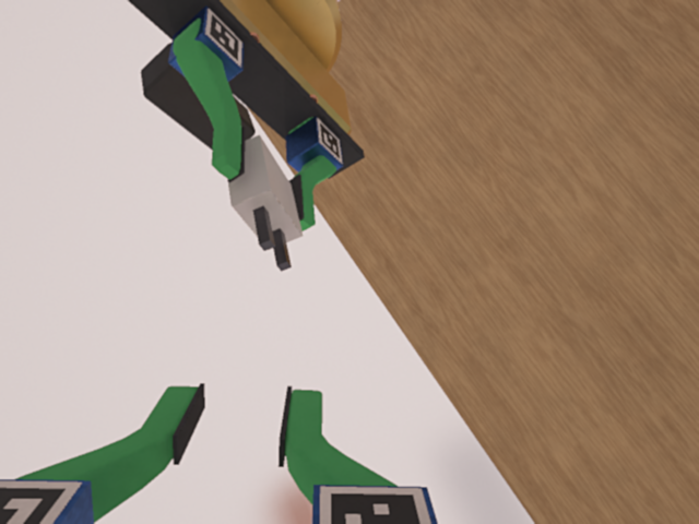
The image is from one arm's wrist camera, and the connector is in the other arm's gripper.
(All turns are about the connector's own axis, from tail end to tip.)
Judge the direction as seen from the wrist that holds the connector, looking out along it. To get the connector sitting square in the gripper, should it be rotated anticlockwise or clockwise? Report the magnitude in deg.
clockwise, 17°
